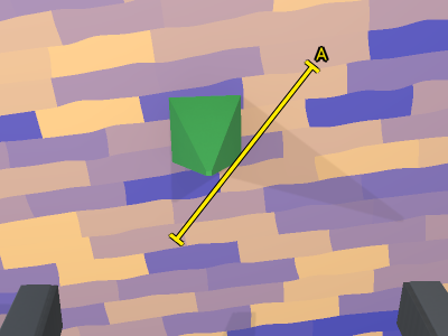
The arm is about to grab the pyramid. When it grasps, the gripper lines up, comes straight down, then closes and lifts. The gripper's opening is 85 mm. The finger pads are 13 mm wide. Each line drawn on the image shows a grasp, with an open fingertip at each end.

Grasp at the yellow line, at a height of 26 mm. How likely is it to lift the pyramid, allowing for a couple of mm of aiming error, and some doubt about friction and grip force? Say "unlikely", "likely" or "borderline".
unlikely
